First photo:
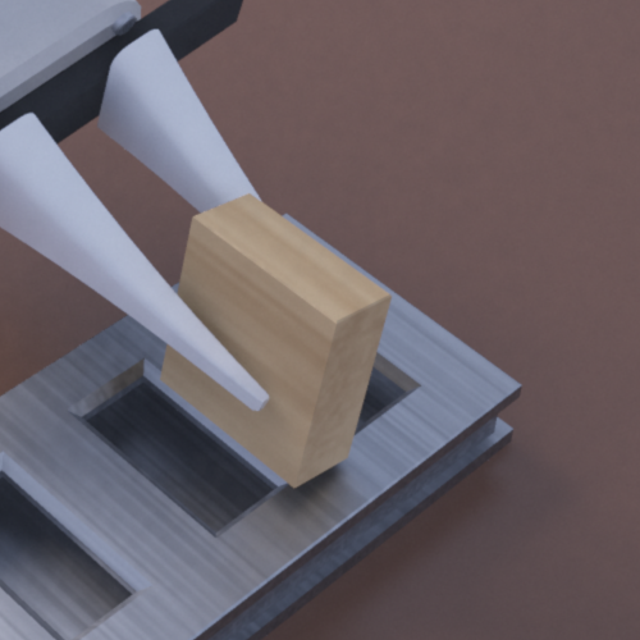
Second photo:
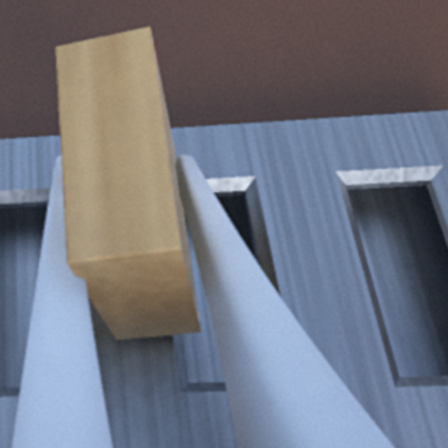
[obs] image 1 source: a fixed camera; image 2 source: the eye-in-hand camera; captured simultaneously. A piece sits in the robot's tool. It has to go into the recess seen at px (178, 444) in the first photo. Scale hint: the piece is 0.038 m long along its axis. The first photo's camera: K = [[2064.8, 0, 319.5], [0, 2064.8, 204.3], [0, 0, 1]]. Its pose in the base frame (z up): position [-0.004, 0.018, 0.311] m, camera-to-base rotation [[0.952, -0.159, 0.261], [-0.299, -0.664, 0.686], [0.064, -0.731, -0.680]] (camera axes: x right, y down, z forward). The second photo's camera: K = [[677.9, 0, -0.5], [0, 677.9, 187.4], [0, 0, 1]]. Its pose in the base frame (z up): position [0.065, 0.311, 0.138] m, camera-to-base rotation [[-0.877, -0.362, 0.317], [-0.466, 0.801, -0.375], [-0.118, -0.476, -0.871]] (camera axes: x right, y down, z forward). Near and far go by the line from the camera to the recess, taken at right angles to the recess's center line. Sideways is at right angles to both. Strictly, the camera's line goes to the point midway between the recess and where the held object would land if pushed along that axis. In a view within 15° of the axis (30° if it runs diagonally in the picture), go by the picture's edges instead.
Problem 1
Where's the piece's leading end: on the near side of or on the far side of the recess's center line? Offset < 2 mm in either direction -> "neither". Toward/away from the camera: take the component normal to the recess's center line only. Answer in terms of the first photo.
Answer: Far side

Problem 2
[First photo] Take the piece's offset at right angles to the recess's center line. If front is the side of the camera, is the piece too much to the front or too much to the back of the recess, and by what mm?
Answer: Too much to the back, 4.5 mm.

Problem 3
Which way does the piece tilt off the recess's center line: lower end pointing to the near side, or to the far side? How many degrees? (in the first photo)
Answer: 9 degrees to the near side

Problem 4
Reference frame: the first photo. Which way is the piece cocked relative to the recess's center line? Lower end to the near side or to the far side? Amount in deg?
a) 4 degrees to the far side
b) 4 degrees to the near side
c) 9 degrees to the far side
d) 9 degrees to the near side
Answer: d

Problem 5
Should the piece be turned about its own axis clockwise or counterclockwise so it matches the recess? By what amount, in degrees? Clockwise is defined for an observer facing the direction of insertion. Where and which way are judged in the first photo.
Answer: 0 degrees

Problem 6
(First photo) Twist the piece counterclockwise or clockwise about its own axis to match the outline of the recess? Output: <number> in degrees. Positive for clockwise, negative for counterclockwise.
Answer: 0

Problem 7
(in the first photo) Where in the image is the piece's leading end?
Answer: [252, 419]

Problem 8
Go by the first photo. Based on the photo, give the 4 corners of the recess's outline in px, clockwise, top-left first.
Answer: [81, 410], [143, 368], [278, 479], [216, 525]

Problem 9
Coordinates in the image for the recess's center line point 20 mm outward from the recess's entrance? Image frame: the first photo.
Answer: [180, 371]

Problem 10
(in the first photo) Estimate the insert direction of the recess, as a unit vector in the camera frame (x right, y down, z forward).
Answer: [-0.06, 0.73, 0.68]

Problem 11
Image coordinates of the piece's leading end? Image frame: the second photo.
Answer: [147, 241]

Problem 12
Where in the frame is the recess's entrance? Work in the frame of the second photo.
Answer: [220, 276]

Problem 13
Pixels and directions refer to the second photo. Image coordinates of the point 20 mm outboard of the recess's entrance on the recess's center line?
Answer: [241, 230]

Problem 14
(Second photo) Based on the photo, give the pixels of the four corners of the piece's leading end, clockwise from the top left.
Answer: [102, 164], [175, 152], [201, 332], [116, 340]

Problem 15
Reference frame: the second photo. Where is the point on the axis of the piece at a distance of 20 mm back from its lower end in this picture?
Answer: [131, 194]

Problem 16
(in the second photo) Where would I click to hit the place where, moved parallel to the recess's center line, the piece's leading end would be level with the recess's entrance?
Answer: [146, 247]

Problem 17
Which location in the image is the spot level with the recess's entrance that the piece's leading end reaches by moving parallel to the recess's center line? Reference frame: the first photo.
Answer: [252, 429]
